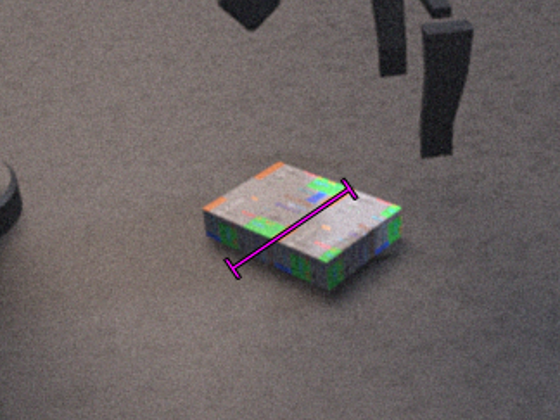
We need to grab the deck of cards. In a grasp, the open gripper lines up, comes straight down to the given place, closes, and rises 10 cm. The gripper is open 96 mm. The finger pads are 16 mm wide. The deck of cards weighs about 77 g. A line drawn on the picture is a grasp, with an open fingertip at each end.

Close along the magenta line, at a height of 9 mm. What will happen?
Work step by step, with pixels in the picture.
Open fingertips: (232, 268) and (349, 188)
Way in: clear.
The fingers overlap it by 8 mm from their tips.
Width at the pads: 62 mm
Once gripped, the pads press on it head-on.
Weight: about 77 g
Center of mass: (302, 221), 1 mm horizontally from the middle of where it's gripped
The pads can hold that.
Answer: It's held firmly, and lifts cleanly.
